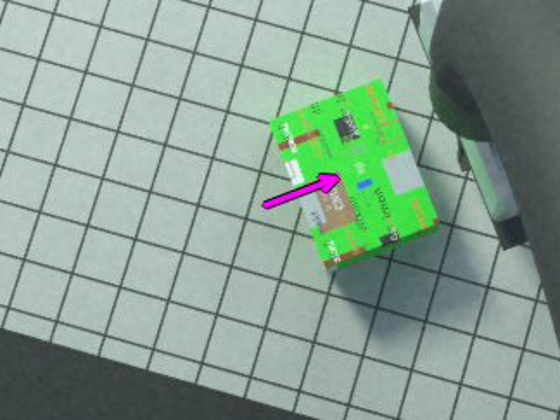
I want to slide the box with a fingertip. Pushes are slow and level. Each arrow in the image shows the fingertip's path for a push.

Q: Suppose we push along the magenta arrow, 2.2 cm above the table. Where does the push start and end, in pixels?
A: From (265, 205) to (335, 178)

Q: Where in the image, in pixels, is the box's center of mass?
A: (354, 176)

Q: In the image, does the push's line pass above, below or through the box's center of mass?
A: Through it

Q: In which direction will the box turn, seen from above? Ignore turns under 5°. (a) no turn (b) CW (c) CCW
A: a
